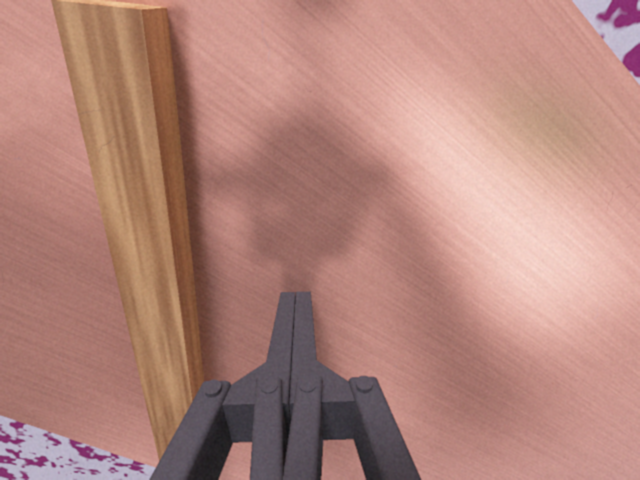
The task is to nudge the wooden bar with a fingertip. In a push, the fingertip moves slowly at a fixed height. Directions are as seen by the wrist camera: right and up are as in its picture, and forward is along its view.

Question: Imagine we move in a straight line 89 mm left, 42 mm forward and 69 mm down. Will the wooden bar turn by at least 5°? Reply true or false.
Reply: true

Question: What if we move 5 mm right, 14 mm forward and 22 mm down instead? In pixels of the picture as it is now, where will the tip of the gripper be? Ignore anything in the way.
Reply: [311, 359]

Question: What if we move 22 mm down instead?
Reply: [297, 367]
